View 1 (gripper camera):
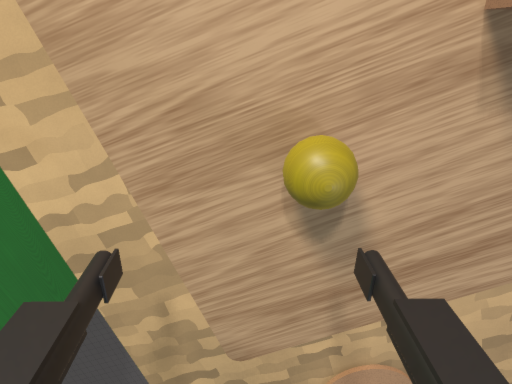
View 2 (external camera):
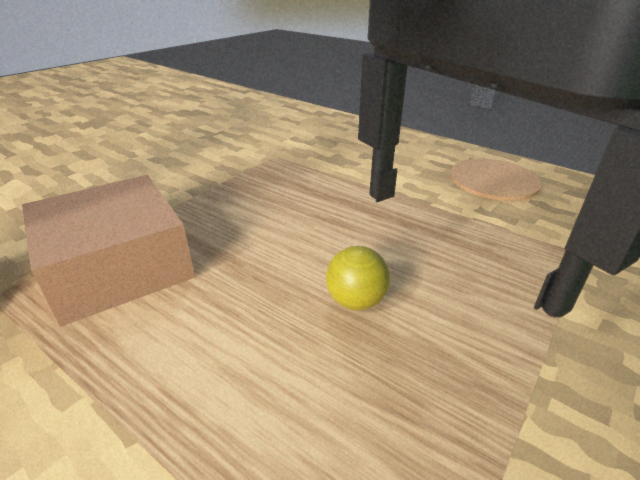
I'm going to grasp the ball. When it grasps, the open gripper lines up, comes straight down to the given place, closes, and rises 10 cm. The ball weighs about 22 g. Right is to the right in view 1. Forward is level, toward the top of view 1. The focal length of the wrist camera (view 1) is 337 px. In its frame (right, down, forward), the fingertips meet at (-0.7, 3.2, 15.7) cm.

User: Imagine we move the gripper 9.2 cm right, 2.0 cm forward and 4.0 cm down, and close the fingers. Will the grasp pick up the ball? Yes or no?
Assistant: No

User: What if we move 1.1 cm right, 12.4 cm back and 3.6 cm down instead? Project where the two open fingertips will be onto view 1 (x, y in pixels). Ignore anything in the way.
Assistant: (182, 371) and (333, 368)

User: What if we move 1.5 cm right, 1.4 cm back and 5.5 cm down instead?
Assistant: (177, 225) and (349, 225)
